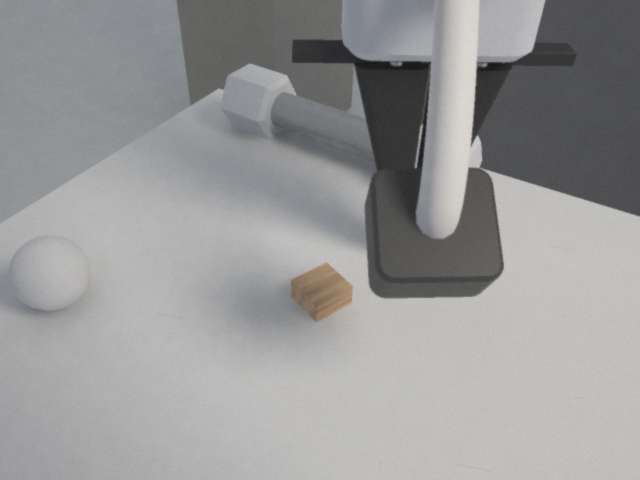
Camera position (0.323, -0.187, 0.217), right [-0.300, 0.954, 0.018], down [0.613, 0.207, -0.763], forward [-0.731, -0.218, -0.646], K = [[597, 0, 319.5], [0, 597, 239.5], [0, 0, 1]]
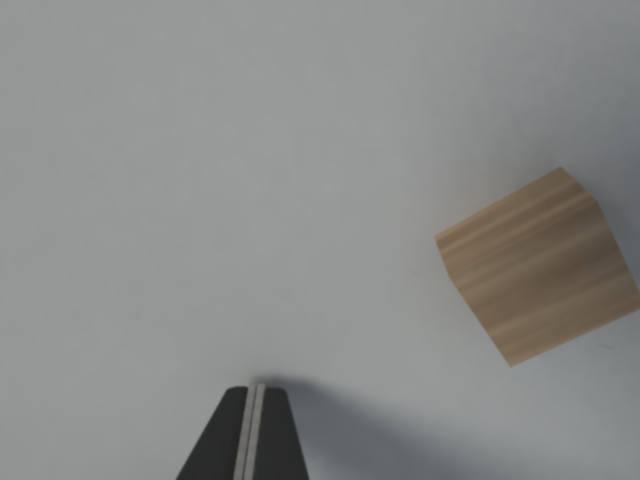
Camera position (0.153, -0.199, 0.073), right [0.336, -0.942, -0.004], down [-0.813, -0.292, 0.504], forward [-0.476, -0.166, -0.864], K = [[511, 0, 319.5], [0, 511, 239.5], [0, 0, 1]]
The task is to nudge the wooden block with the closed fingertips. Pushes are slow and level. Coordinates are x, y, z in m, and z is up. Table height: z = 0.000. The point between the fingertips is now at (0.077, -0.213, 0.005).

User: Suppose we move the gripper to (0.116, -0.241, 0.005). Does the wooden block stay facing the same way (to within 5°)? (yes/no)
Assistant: yes
